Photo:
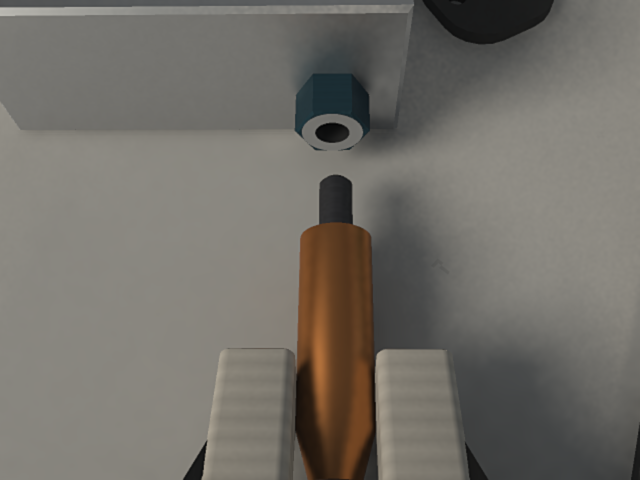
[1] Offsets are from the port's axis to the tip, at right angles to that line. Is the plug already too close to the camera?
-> No

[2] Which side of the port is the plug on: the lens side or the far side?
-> the far side

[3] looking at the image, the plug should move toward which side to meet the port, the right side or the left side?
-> the left side

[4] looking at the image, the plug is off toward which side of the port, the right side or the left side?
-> the right side
